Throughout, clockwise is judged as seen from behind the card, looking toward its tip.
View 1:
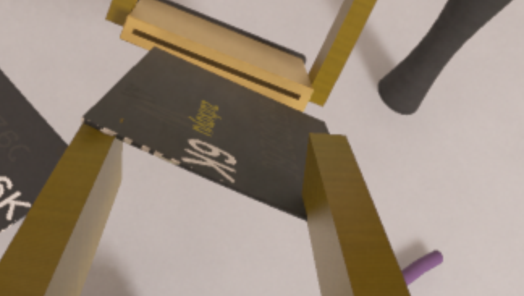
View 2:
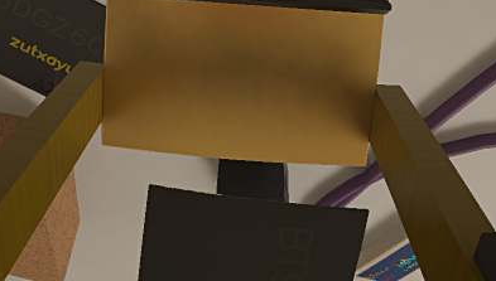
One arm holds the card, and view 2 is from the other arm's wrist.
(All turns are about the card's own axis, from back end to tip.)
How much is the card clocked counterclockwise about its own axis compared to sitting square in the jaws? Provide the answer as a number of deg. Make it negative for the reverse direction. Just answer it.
-20
